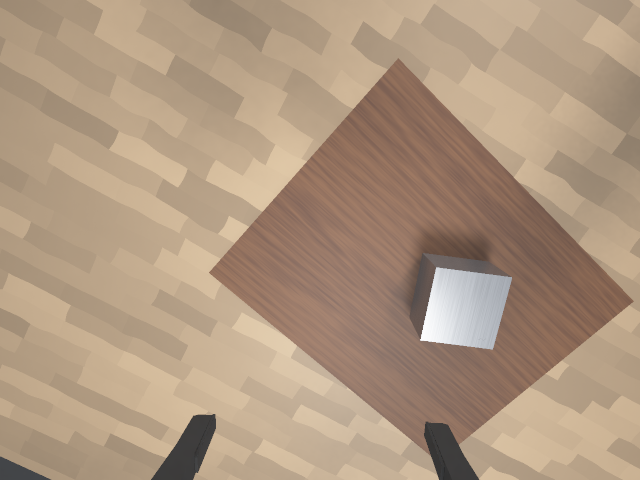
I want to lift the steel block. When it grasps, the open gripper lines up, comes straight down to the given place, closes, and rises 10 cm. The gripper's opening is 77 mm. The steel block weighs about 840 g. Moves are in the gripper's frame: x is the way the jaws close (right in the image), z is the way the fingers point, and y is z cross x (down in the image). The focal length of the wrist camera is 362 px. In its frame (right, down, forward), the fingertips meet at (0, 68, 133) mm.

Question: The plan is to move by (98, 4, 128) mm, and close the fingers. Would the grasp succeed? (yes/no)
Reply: yes

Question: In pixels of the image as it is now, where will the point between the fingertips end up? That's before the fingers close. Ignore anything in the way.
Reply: (461, 303)

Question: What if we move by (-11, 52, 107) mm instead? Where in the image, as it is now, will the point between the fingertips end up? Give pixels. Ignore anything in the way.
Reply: (305, 374)

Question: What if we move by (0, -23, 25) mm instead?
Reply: (322, 334)

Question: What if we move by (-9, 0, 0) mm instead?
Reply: (296, 423)
